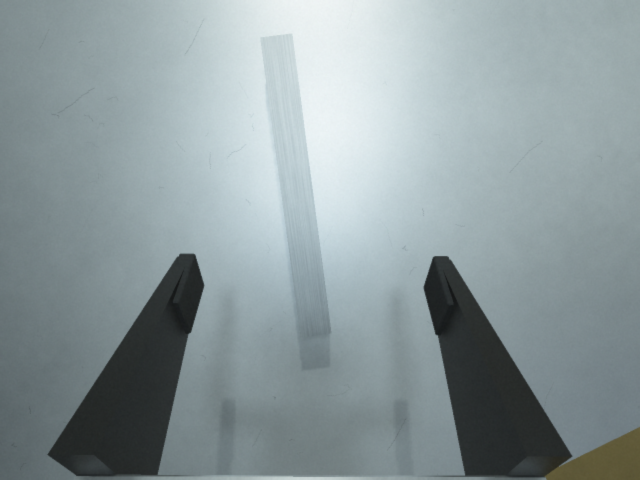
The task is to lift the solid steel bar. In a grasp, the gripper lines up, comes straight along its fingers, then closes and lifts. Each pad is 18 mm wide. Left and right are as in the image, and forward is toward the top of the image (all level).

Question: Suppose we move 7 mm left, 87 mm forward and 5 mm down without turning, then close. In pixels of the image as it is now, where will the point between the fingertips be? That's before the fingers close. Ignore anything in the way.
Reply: (298, 68)

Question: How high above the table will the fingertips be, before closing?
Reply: 86 mm

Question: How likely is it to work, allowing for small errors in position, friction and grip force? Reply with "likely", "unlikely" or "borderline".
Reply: unlikely
